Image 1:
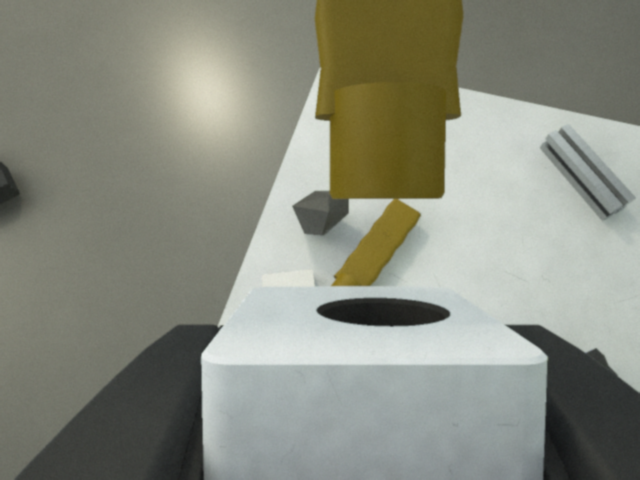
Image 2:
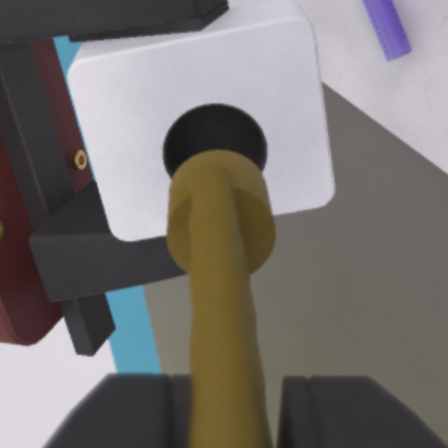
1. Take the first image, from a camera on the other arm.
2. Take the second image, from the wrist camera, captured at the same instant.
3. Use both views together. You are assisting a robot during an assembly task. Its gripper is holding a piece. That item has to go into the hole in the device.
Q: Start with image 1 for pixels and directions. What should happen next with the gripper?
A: It's lined up and straight, so push it straight in.
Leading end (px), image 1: (386, 198)
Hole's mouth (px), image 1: (382, 310)
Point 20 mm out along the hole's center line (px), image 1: (383, 168)
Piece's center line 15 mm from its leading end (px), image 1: (387, 89)
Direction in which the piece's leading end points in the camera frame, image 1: [0.00, 1.00, 0.08]
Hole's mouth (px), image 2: (215, 153)
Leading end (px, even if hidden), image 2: (217, 193)
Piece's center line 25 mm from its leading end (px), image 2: (224, 275)
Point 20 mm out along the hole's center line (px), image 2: (218, 203)
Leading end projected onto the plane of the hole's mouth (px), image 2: (215, 155)
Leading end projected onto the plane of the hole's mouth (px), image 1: (385, 310)
